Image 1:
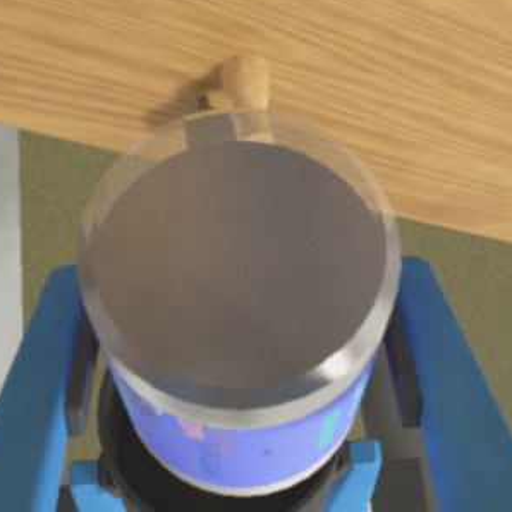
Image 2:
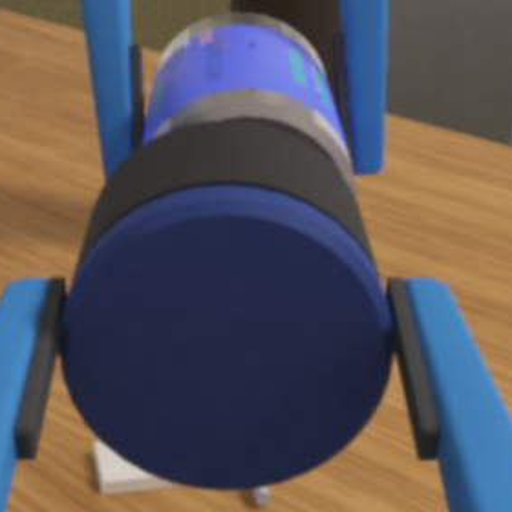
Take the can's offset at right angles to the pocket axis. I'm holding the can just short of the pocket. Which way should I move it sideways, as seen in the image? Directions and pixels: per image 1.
Left.
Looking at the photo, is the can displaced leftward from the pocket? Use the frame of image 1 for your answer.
No
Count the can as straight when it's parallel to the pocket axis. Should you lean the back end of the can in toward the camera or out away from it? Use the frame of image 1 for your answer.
away
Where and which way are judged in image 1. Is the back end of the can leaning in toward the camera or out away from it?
toward
